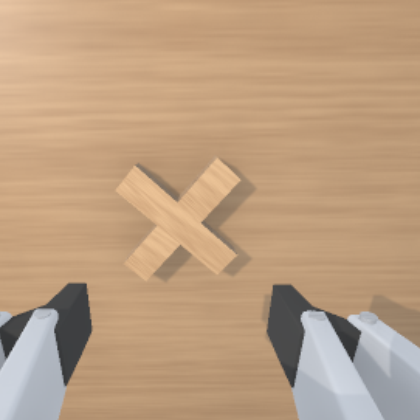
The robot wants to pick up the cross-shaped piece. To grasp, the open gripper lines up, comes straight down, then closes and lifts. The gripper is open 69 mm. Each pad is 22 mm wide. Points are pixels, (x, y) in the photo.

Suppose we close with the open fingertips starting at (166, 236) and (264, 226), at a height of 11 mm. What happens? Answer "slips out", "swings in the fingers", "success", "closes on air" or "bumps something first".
bumps something first
